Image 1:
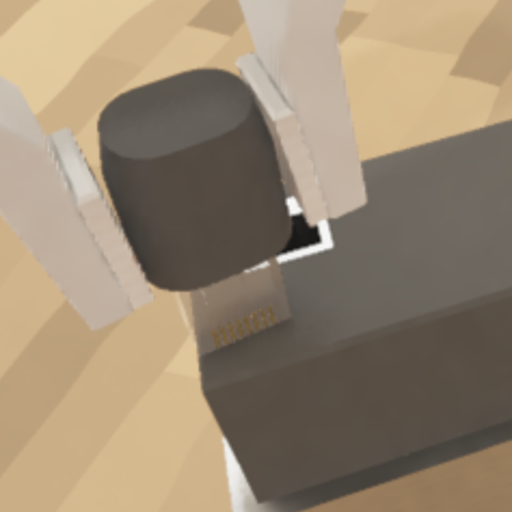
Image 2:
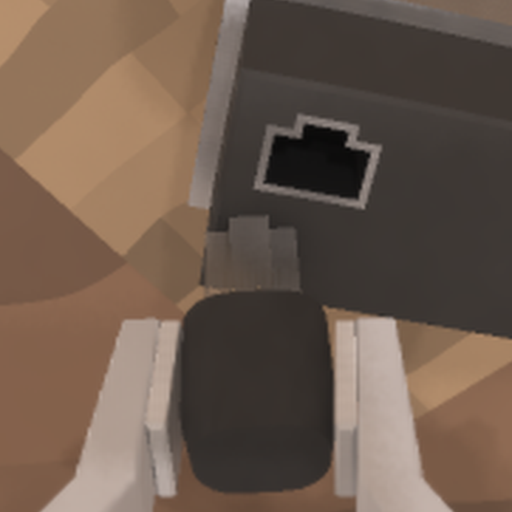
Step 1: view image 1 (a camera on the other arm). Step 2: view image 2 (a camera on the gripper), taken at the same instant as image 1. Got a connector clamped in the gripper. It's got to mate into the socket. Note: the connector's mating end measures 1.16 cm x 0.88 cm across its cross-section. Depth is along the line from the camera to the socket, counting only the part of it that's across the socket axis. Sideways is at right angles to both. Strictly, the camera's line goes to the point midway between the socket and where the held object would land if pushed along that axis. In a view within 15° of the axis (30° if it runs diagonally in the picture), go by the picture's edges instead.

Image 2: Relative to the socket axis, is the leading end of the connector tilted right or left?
Left
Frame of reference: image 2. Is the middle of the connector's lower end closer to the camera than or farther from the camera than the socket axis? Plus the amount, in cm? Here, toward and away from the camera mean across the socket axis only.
Farther, 1.20 cm
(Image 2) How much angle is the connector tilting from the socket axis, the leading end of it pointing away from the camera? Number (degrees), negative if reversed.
-6
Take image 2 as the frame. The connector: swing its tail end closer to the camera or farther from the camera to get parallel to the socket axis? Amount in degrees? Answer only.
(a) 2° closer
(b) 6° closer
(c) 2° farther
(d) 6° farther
b
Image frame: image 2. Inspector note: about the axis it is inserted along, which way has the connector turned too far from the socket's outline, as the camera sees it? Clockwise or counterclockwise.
counterclockwise
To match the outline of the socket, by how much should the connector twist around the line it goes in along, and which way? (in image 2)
Clockwise, 13°.
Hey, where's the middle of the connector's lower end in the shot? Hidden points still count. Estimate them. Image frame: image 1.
(237, 318)
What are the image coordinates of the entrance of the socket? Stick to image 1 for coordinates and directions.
(273, 238)
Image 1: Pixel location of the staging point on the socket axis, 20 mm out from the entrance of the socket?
(231, 127)
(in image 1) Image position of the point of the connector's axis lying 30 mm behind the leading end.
(187, 150)
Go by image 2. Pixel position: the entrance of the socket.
(316, 167)
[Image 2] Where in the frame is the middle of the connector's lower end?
(250, 248)
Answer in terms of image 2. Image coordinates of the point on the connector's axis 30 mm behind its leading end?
(259, 420)
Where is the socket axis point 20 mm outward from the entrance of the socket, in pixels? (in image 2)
(317, 256)
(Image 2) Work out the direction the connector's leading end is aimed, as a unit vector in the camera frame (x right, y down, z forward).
[-0.08, -0.71, 0.70]
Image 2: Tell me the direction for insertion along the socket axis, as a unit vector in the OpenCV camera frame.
[-0.01, -0.64, 0.77]
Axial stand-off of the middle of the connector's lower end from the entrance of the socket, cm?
0.09 cm
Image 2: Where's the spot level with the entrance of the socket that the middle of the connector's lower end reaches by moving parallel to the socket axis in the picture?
(251, 244)
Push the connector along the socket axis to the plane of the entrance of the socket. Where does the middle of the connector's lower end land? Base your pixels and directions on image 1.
(239, 323)
